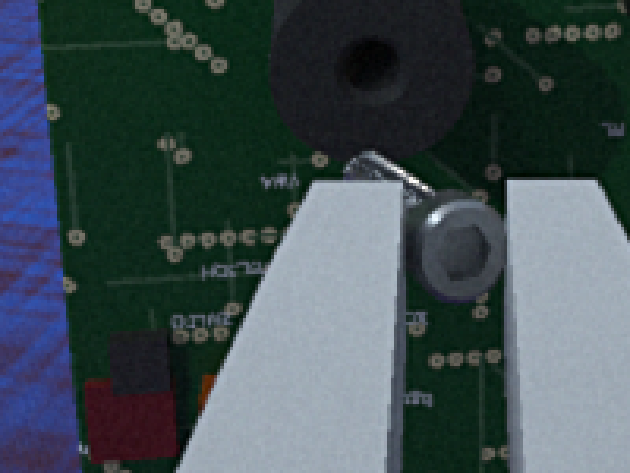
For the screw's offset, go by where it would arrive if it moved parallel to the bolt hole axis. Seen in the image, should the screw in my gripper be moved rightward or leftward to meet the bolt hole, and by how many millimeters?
Rightward, 1.2 mm
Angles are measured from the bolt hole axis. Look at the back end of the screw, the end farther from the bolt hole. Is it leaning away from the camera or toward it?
Toward it
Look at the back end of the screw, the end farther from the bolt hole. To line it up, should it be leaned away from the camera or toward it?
Away
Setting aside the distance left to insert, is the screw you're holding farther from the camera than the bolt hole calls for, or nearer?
Farther
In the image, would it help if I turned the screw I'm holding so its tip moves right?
Yes
